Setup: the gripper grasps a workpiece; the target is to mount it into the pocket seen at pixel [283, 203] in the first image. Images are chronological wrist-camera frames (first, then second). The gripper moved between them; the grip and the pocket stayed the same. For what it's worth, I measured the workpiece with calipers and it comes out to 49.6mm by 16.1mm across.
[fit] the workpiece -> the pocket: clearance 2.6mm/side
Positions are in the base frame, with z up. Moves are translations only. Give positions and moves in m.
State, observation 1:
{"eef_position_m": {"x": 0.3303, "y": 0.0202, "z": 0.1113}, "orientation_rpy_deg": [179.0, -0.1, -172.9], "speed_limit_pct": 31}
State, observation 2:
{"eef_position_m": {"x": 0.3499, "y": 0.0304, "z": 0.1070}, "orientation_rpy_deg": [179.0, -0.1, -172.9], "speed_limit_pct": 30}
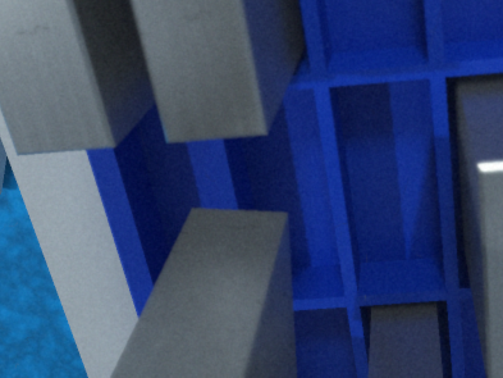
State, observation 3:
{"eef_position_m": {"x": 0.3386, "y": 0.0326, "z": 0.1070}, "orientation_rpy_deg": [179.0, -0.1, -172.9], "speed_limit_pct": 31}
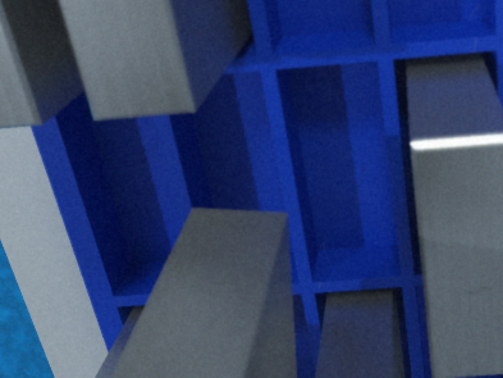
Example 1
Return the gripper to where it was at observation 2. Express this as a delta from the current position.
{"x": 0.0113, "y": -0.0022, "z": 0.0000}
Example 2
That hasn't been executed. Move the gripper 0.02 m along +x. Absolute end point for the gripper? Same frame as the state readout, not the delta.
{"x": 0.3586, "y": 0.0326, "z": 0.1070}
